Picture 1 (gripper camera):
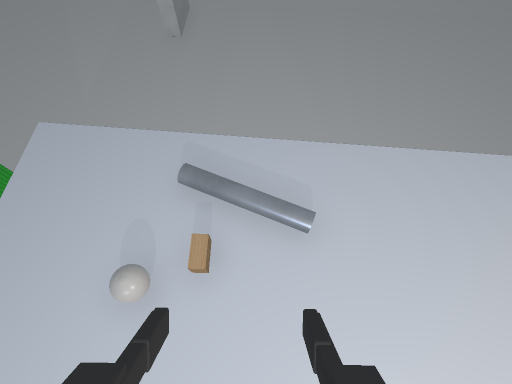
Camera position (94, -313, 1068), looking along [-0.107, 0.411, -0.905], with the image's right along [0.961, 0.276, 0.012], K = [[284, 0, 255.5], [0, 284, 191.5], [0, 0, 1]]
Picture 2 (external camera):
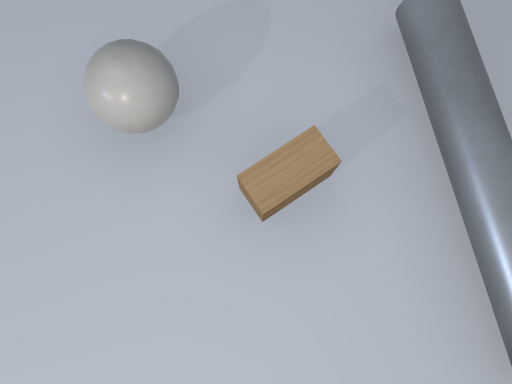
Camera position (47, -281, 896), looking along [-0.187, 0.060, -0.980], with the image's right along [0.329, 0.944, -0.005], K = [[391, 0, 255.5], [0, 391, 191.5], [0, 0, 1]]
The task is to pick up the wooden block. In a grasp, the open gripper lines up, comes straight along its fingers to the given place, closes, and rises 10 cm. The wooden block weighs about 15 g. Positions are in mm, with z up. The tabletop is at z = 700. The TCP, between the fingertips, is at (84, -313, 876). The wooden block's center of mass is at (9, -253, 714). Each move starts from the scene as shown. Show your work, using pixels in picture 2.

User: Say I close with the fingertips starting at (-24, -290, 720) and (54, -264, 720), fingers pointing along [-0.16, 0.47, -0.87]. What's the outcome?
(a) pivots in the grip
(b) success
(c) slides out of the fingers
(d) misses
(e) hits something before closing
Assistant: Open fingertips: (191, 133) and (299, 272)
Their height above the table: 20 mm
Way in: clear.
The fingers overlap it by 6 mm from their tips.
Width at the pads: 20 mm
Once gripped, the pads press on it head-on.
Weight: about 15 g
Center of mass: (287, 175)
The pads can hold that.
Answer: b

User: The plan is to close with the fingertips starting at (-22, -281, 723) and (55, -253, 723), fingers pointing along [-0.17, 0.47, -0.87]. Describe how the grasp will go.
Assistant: Open fingertips: (209, 128) and (324, 267)
Their height above the table: 23 mm
Way in: clear.
The fingers overlap it by 8 mm from their tips.
Width at the pads: 20 mm
Once gripped, the pads press on it head-on.
Weight: about 15 g
Center of mass: (287, 175)
The pads can hold that.
Answer: It's held firmly, and lifts cleanly.

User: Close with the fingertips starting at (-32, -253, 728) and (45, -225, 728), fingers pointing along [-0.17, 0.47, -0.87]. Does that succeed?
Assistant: Open fingertips: (259, 86) and (379, 223)
Their height above the table: 28 mm
Way in: clear.
The fingers overlap it by 4 mm from their tips.
Width at the pads: 20 mm
Once gripped, the pads press on it about 5° from head-on.
Weight: about 15 g
Center of mass: (287, 175)
The pads can hold that.
Answer: Yes

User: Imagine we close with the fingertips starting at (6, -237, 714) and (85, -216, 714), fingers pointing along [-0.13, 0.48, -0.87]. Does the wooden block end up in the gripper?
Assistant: Open fingertips: (315, 159) and (424, 304)
Their height above the table: 14 mm
Way in: a finger hits the wooden block at (280, 159).
Answer: No

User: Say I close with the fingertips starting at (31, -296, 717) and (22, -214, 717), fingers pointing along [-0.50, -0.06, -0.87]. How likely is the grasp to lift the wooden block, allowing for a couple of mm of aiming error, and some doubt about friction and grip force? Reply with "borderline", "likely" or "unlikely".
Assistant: Open fingertips: (215, 247) and (374, 171)
Their height above the table: 17 mm
Way in: clear.
The fingers overlap it by 6 mm from their tips.
They meet a corner or a slope.
That's too steep for friction to hold.
Answer: unlikely

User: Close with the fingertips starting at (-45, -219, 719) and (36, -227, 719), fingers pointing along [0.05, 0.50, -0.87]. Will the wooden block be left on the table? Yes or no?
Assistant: Open fingertips: (314, 49) and (362, 208)
Their height above the table: 19 mm
Way in: clear.
The fingers overlap it by 14 mm from their tips.
They meet a corner or a slope.
That's too steep for friction to hold.
Answer: Yes
